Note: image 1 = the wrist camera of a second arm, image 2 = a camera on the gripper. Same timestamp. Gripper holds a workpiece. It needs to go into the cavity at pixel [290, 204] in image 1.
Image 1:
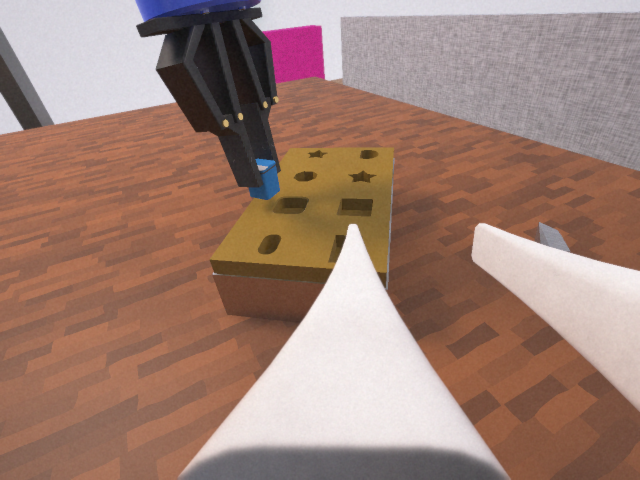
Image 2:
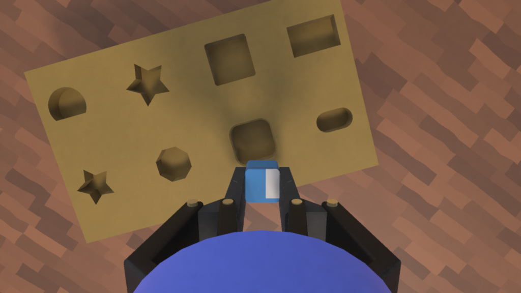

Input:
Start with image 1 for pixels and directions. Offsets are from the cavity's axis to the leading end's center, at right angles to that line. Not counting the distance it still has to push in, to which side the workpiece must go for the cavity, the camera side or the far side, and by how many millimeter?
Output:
To the camera side, 7.2 mm.

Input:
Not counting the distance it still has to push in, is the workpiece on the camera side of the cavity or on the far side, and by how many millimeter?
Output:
On the far side, 7.2 mm.

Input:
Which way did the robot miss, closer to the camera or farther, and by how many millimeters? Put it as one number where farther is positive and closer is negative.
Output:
+7.2 mm

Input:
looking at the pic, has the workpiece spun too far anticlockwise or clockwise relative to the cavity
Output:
clockwise

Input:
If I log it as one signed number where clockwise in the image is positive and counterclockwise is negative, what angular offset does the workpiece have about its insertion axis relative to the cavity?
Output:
15.5°

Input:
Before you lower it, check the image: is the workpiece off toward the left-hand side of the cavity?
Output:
Yes
